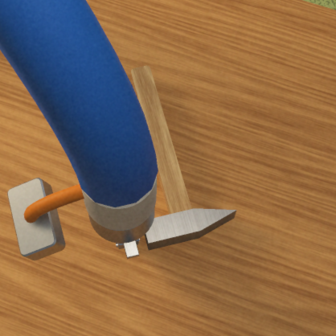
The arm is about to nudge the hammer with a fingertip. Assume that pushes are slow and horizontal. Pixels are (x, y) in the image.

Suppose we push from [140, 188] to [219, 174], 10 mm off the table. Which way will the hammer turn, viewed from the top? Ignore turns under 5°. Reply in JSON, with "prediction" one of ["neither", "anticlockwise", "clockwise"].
{"prediction": "clockwise"}

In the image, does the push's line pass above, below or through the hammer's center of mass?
Above it

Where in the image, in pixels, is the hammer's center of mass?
[179, 217]

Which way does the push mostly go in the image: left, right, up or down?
right
